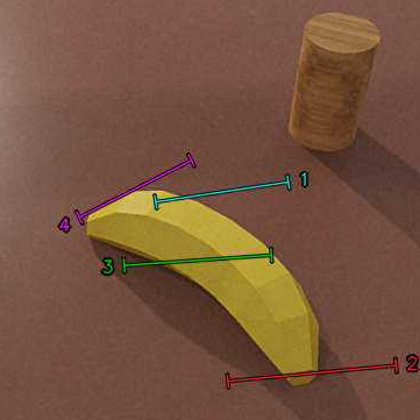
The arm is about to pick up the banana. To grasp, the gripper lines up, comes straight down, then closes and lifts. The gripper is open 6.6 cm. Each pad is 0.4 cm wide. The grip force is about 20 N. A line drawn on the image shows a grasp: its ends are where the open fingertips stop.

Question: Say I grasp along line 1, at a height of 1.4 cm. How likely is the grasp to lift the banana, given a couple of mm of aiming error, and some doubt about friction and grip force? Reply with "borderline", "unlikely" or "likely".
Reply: unlikely
